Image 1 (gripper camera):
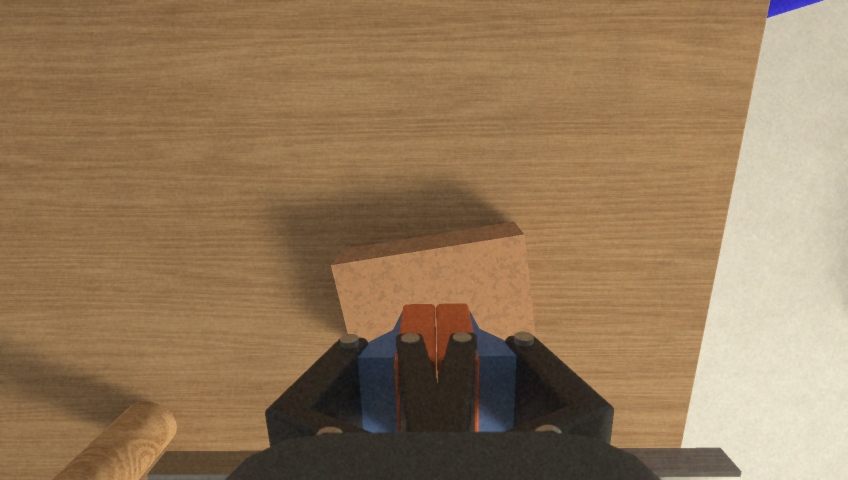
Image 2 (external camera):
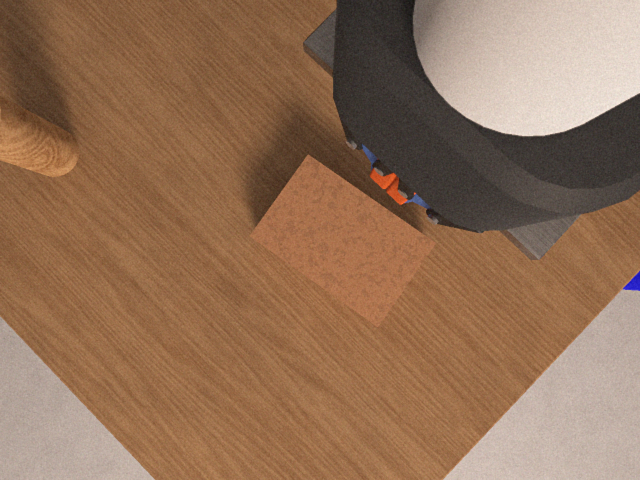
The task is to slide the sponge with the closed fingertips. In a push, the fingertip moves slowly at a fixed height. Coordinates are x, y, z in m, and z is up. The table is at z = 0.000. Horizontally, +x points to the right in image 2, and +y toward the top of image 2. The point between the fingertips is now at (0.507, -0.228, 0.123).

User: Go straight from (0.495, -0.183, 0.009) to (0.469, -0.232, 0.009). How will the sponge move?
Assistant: It slides, and turns counterclockwise by about 15° (seen from above).
